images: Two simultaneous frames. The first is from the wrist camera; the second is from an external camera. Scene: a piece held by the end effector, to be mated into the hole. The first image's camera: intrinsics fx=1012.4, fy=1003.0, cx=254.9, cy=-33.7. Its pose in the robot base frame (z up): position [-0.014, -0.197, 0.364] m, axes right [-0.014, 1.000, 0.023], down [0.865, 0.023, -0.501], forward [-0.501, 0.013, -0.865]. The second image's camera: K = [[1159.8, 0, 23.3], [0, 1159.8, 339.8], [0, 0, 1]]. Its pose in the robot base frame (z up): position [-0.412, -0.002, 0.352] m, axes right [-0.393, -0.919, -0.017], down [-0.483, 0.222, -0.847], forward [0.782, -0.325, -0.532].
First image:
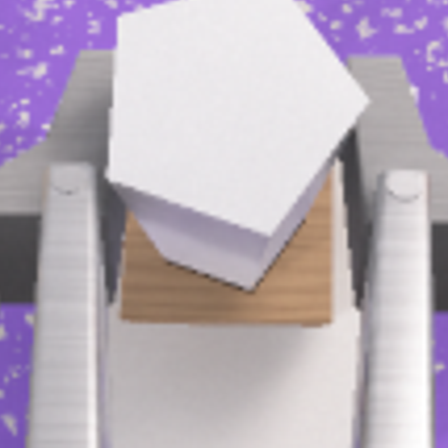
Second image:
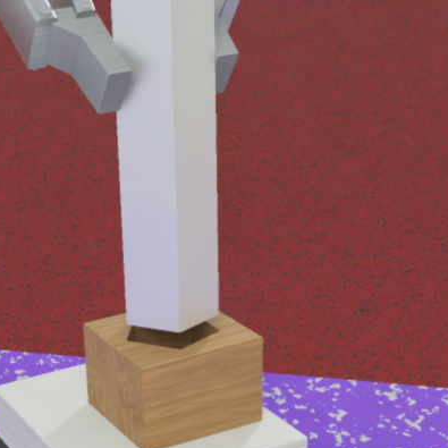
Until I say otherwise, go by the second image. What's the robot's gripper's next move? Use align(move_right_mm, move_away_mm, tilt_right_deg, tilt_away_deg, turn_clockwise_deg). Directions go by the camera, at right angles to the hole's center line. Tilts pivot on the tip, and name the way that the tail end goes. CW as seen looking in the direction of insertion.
align(0.0, 0.0, 0, 0, 0)
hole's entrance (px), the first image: (229, 217)
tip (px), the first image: (229, 213)
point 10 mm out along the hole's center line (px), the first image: (229, 211)
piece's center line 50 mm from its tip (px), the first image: (229, 181)
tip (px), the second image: (169, 313)
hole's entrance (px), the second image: (170, 329)
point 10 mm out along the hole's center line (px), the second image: (169, 305)
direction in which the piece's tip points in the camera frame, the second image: [0.08, 0.91, 0.40]
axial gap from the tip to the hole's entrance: 7 mm
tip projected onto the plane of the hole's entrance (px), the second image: (170, 329)
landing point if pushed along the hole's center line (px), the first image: (229, 217)
